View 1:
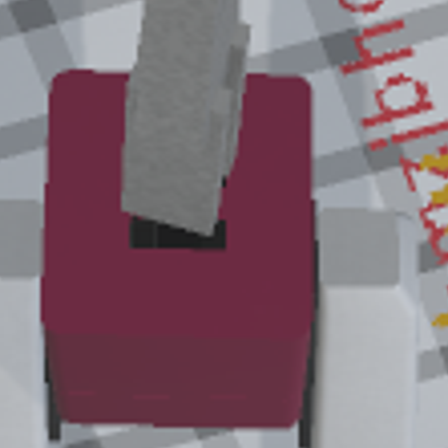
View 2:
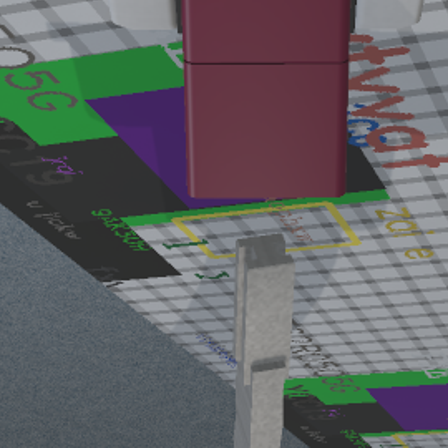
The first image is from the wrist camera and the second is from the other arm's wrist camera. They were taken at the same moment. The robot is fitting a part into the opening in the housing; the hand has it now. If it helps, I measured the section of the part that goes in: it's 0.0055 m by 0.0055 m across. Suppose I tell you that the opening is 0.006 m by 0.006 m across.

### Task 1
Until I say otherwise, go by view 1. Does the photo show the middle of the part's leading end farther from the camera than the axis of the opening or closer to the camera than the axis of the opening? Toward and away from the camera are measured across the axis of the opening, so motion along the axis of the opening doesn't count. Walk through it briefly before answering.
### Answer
View 1: tip at (178, 182), opening at (178, 201)
View 2: tip at (265, 250), opening at (266, 157)
Let g be the gap along the axis, d the offset away from view 1's camera, and s the offset to the right in view 1
s ≈ 0.1 mm
In view 1 it looks 1.1 mm out along the axis: 0.28 g + 0.96 d = 1.1
In view 2 it looks 10.5 mm out along the axis: 0.87 g - 0.5 d - 0.02 s = 10.5
Solving: g = 10.9 mm, d = -2.0 mm
=> Closer

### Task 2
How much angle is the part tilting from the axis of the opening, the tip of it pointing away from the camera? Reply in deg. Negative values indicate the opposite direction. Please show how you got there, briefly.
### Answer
Tip at (178, 182)
20 mm back along its center line: (190, 37)
If it were straight, that would be at (176, 72)
The difference has a component of 36.3 px farther from the camera
At about 17.79 px/mm, that's 36.3 / 17.79 = 2.0 mm
Its back end leans asin(2.0 / 20) = 6° that way, so its tip points closer to the camera
=> -6

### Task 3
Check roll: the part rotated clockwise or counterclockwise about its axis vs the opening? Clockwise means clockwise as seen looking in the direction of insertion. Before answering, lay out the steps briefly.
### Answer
Across its tip, its midline runs from (134, 169) to (223, 195)
Matched to the opening, that would run from (132, 180) to (225, 184)
So it's rolled about 15° clockwise
=> Clockwise
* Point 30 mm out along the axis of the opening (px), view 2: (267, 373)
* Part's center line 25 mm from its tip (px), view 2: (258, 408)
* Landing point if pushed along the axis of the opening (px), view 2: (265, 167)
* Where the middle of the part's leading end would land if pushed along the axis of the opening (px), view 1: (180, 234)
